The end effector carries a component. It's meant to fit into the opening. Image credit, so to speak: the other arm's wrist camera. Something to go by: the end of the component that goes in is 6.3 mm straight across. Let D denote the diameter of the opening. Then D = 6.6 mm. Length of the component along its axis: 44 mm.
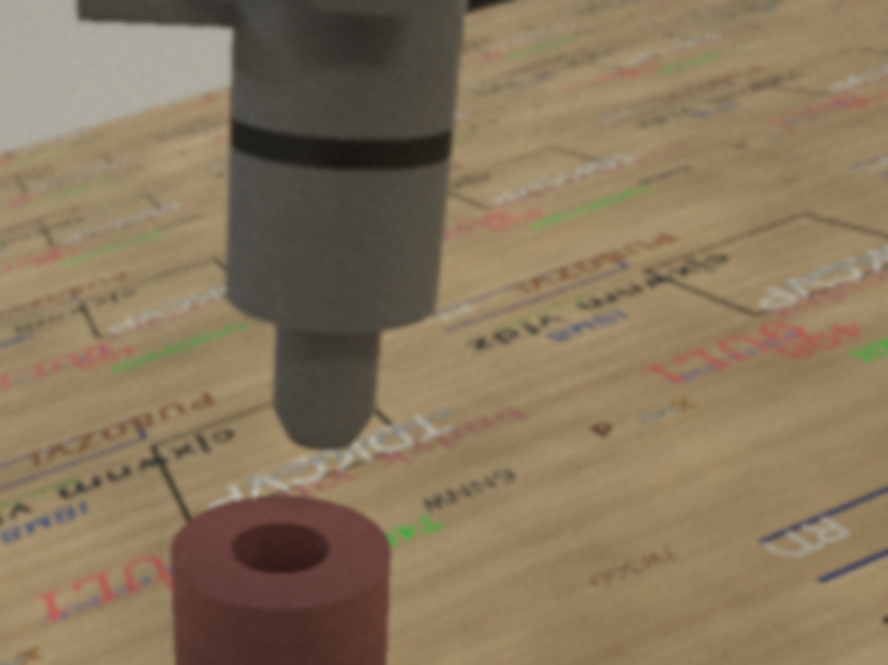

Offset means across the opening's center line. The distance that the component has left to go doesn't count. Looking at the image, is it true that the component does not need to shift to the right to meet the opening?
Yes

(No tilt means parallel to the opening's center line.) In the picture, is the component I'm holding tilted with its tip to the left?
Yes

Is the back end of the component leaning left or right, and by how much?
Right, 3°

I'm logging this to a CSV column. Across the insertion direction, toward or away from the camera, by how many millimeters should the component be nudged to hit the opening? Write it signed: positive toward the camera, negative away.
-2.8

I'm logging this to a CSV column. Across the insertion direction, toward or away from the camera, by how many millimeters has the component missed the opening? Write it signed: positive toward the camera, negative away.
2.8

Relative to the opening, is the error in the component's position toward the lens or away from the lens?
Toward the lens
